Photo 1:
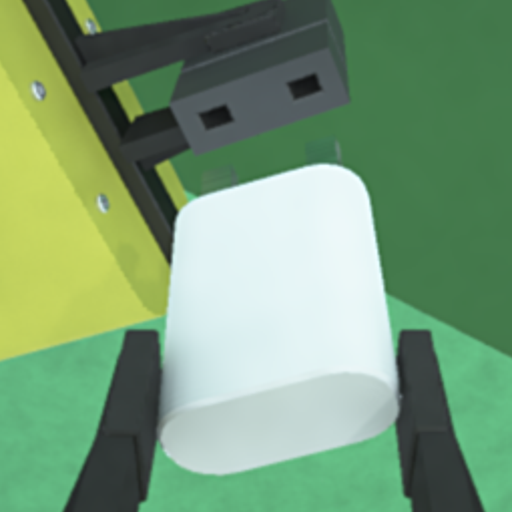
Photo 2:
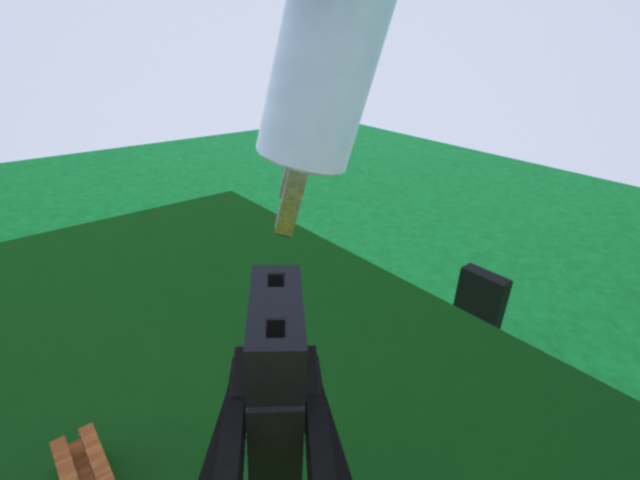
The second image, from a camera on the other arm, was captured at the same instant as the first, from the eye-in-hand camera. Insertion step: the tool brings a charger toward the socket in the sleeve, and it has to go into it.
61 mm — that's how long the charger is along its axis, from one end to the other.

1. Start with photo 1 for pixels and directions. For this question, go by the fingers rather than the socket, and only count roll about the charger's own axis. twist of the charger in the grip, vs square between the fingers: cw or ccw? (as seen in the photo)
ccw
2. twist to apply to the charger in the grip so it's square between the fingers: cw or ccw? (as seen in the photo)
cw
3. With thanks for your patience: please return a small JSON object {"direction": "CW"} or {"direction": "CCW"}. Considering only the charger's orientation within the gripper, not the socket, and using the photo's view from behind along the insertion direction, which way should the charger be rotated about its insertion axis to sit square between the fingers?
{"direction": "CW"}
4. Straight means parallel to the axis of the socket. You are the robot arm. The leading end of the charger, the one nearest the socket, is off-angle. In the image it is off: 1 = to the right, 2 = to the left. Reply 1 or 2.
2
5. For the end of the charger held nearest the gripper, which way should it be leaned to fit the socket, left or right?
left
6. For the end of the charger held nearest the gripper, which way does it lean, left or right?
right
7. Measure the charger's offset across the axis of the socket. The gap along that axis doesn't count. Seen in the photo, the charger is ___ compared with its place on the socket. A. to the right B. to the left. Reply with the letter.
A
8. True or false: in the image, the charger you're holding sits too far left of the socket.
False
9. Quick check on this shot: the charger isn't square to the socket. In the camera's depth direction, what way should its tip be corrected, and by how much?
Away from the camera, 11°
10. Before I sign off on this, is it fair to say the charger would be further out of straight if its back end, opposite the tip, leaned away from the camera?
Yes
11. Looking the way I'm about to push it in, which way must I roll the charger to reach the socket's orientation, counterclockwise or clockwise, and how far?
Counterclockwise, 3°.
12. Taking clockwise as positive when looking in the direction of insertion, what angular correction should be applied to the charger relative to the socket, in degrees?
-3°
